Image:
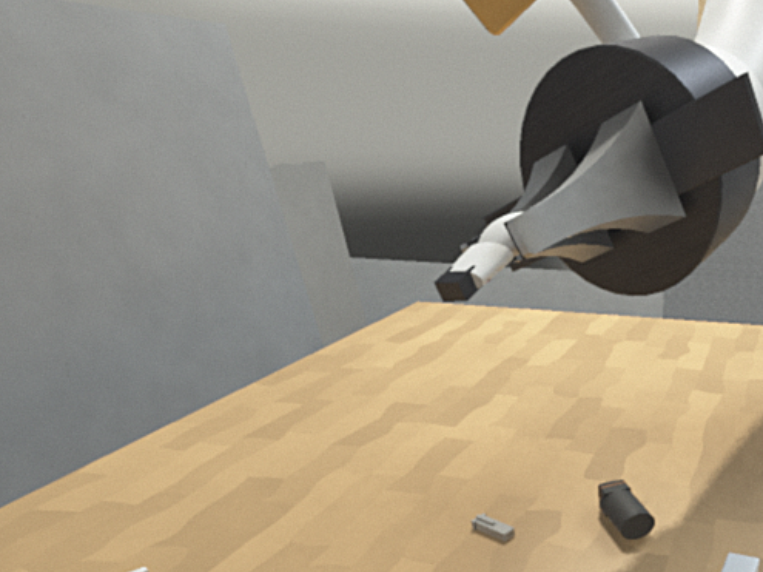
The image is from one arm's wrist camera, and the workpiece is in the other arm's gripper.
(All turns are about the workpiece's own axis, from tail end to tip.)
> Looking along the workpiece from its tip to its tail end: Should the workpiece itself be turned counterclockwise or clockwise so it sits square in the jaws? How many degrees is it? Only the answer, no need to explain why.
counterclockwise, 17.6°
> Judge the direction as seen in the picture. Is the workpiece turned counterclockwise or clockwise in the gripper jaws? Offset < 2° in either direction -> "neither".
clockwise
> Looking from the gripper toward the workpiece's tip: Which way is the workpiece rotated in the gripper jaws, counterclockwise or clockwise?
counterclockwise
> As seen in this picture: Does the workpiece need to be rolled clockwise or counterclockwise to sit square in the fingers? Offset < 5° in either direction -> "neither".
counterclockwise
